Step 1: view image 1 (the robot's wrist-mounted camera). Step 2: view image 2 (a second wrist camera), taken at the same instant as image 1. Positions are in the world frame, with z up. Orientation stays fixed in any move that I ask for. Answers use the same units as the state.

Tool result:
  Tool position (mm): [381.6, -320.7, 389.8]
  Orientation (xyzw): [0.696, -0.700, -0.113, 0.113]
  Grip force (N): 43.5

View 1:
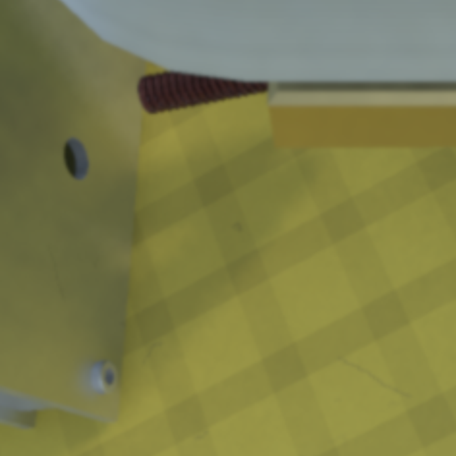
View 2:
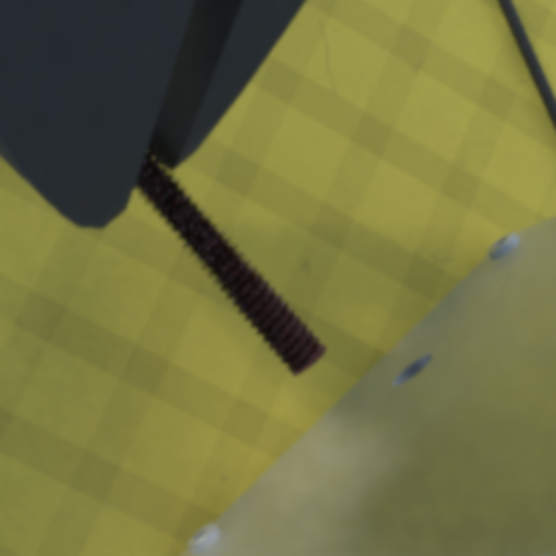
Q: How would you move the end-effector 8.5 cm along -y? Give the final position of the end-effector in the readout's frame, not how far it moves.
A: [381.6, -405.7, 389.8]
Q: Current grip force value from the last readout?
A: 43.5 N
